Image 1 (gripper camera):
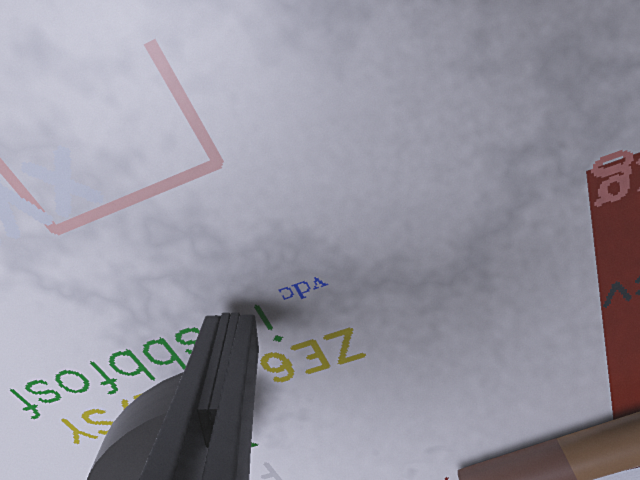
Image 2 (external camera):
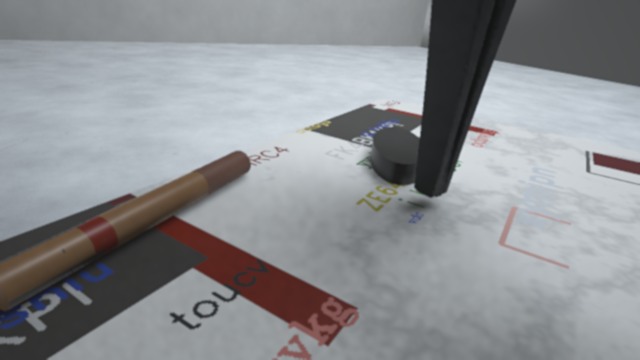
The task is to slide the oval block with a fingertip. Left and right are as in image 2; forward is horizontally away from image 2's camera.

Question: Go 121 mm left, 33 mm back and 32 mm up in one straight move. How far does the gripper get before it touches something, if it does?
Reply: All the way
